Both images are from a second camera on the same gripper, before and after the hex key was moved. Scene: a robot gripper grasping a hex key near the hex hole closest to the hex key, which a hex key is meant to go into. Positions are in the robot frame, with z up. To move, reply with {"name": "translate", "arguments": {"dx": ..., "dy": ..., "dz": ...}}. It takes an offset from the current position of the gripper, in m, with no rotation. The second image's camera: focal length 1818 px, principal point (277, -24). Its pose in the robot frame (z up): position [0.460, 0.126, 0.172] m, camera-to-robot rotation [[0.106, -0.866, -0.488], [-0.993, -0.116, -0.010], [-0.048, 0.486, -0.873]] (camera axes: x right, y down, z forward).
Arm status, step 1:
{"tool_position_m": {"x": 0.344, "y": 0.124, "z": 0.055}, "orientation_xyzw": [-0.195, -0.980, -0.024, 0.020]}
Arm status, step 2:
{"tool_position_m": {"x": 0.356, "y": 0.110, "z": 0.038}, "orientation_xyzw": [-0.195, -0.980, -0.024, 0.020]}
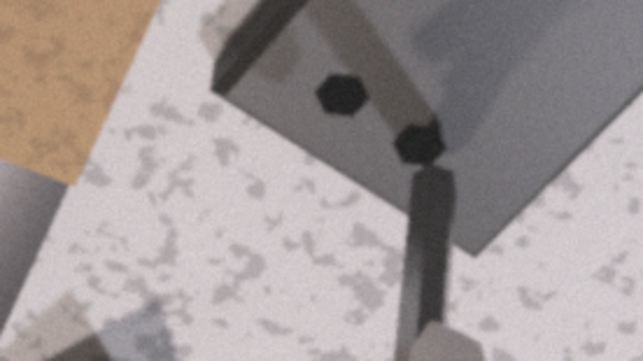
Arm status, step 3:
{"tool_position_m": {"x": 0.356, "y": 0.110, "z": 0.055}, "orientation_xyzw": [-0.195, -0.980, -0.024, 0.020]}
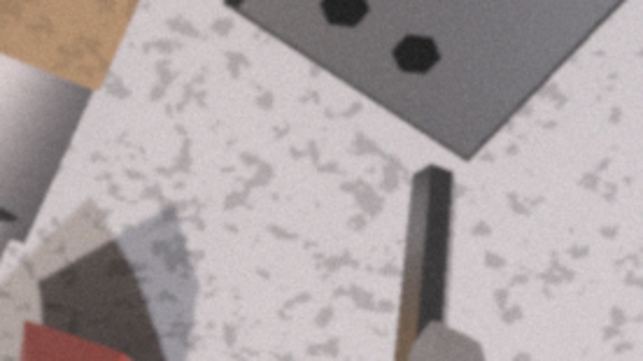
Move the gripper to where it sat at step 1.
{"name": "translate", "arguments": {"dx": -0.012, "dy": 0.014, "dz": 0.000}}

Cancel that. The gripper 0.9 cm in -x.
{"name": "translate", "arguments": {"dx": -0.009, "dy": 0.000, "dz": 0.000}}
